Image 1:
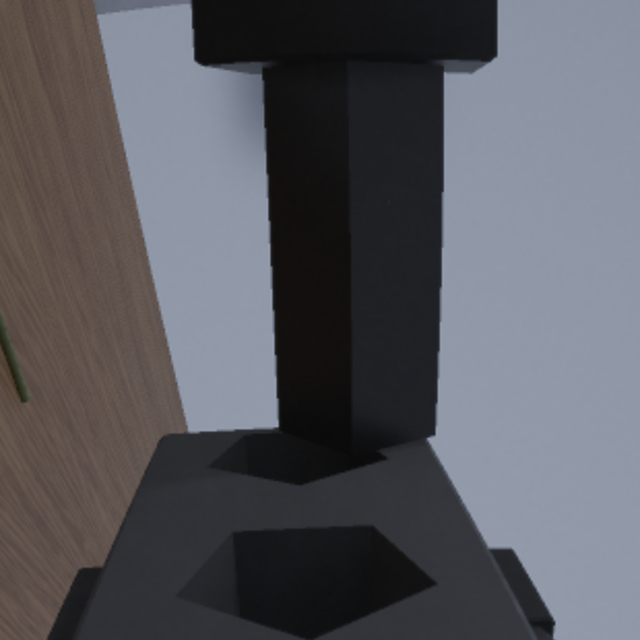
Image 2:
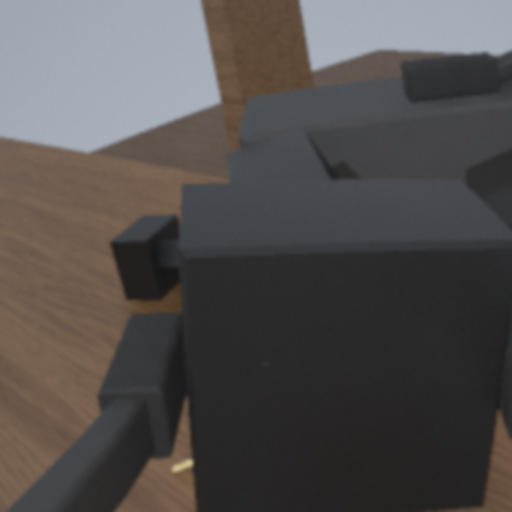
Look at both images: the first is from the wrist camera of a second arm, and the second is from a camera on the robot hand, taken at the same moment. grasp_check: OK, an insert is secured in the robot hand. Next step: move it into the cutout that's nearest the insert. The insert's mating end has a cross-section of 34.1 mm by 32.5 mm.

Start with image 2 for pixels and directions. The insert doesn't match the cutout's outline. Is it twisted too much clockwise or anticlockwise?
clockwise
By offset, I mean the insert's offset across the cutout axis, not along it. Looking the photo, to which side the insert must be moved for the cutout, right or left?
Right
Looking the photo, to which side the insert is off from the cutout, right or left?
Left
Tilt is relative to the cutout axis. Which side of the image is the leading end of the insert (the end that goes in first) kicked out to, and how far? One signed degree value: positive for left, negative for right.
6°
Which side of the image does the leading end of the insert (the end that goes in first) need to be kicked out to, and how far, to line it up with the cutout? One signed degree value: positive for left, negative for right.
-6°
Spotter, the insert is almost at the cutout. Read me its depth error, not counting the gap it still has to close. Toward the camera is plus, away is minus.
+12.7 mm
